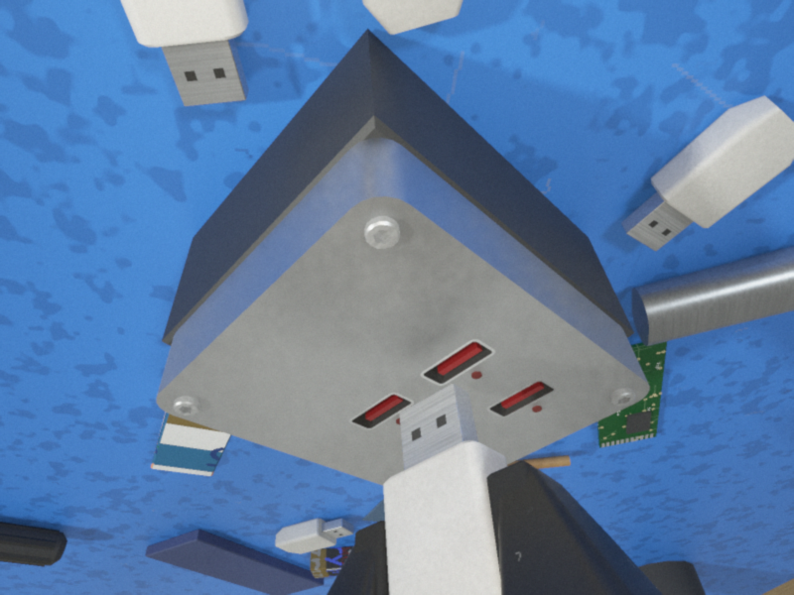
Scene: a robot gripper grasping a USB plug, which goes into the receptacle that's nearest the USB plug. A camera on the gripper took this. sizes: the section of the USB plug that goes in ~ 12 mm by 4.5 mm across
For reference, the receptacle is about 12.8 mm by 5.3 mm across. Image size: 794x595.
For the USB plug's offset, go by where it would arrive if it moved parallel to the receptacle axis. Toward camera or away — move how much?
1.1 mm away from the camera.
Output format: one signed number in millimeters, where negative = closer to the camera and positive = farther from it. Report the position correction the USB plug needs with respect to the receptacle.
1.1
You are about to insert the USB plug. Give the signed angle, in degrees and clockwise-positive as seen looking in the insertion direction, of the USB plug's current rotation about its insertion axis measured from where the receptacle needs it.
+4°
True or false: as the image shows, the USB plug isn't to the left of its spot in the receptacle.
False
